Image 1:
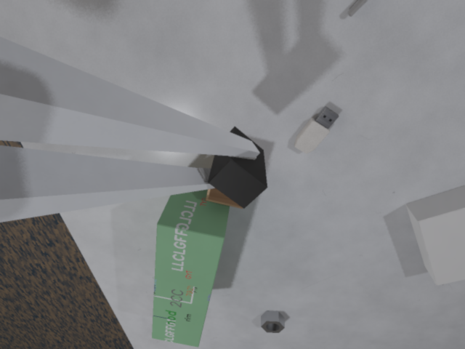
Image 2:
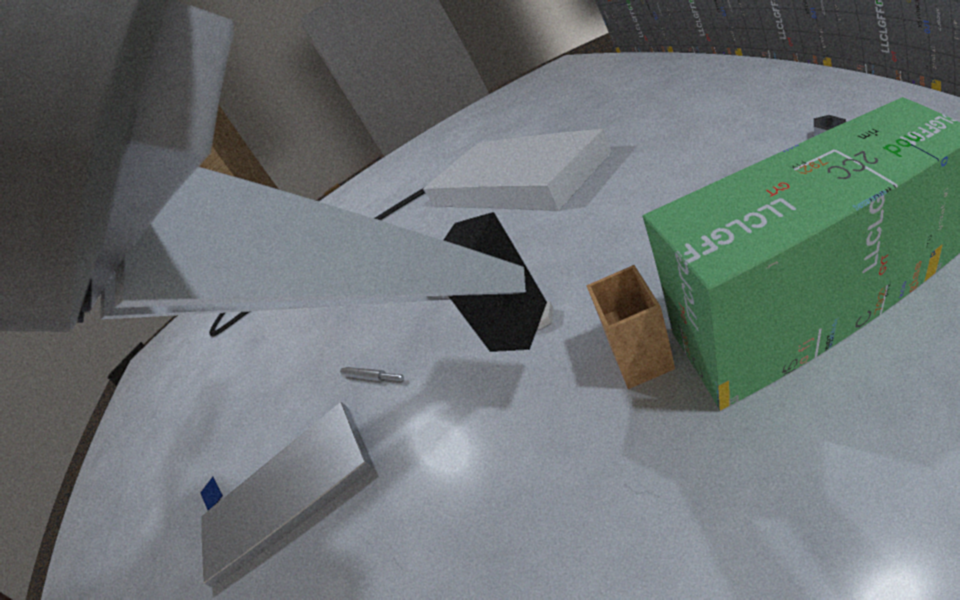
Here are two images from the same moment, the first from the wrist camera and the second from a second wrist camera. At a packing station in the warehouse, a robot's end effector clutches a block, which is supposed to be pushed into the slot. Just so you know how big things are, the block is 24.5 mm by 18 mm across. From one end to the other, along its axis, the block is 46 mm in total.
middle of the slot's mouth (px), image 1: x=227, y=193
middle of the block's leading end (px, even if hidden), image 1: x=240, y=147
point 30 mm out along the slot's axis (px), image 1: x=221, y=220
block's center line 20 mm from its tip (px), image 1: x=239, y=161
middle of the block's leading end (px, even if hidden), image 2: x=519, y=327
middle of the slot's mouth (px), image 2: x=621, y=295
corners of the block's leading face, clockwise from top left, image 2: x=511, y=308, x=546, y=304, x=529, y=349, x=492, y=351
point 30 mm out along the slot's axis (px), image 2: x=599, y=234
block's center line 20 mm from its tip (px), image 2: x=495, y=291
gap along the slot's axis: 5 mm
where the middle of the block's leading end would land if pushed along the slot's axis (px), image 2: x=524, y=335
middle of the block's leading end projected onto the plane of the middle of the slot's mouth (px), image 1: x=240, y=144
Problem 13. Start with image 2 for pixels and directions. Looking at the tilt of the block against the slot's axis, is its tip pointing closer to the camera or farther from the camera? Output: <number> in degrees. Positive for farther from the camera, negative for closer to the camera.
-1.9
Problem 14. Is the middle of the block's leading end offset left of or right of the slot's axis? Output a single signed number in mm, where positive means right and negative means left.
-42
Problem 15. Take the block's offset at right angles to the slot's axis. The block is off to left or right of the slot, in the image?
Left
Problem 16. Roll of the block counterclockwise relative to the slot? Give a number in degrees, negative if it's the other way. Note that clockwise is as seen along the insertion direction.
-27.5
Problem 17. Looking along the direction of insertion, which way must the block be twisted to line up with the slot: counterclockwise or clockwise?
counterclockwise
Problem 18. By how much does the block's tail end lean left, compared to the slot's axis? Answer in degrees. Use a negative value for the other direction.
2.7
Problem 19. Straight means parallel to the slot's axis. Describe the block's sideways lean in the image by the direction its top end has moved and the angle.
Left, 2.7°
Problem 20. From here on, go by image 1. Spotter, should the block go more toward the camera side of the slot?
No
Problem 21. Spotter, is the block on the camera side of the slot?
Yes
